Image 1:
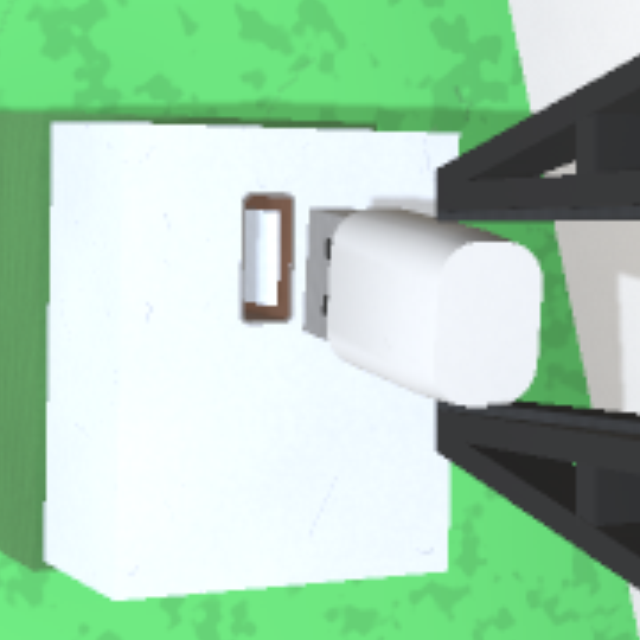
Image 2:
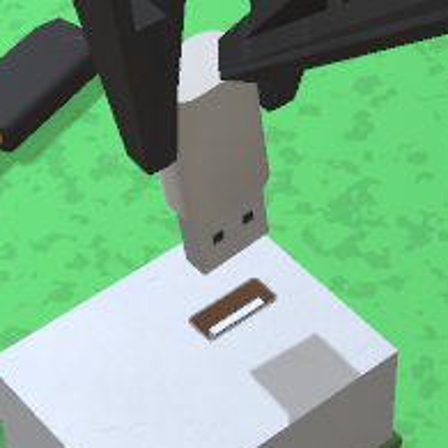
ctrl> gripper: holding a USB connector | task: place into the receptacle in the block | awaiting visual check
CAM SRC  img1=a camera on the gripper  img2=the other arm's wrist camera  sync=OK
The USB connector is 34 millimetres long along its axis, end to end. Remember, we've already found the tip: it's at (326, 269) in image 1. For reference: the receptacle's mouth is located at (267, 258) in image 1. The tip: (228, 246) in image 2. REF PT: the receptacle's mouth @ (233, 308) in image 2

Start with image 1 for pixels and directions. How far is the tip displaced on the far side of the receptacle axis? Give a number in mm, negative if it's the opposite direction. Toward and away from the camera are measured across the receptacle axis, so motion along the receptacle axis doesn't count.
0
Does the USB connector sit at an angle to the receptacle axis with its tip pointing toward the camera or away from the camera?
Away
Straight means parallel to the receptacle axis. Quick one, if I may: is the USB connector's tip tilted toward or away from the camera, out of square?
Away
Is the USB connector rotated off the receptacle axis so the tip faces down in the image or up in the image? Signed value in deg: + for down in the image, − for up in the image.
-4
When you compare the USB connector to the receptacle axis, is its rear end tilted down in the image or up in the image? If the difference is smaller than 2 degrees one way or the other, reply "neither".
Down
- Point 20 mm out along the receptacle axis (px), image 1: (356, 271)
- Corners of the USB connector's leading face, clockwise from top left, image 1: (308, 206), (351, 207), (345, 330), (301, 331)
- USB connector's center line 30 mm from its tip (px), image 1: (466, 316)
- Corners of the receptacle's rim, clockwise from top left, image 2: (189, 319), (254, 278), (276, 297), (210, 340)
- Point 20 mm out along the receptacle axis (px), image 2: (227, 216)
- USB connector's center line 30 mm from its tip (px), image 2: (199, 89)
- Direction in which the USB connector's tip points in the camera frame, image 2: [0.10, 0.62, 0.77]
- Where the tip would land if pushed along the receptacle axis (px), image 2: (231, 309)
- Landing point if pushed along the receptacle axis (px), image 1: (267, 260)
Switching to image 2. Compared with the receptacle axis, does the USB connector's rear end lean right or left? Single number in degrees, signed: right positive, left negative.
-5
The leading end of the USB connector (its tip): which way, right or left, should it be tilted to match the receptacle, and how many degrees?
Left, 5°
